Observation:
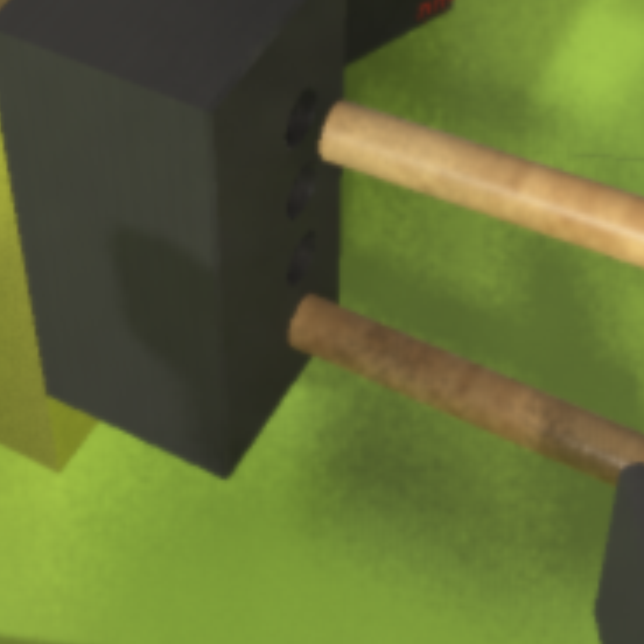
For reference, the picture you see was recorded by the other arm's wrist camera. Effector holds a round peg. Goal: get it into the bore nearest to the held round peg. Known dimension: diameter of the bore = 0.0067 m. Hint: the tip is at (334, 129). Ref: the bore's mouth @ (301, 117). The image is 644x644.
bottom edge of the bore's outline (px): (290, 148)
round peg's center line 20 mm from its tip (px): (517, 190)
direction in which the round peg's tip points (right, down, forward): [-0.87, -0.30, 0.40]
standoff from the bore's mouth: 2.6 mm

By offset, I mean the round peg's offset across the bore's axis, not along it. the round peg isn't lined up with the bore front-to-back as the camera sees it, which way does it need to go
forward, toward the camera

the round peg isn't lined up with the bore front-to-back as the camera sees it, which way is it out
back, away from the camera

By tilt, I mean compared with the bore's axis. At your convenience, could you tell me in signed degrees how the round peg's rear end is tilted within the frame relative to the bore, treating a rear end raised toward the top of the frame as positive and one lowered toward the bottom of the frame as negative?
+2.3°
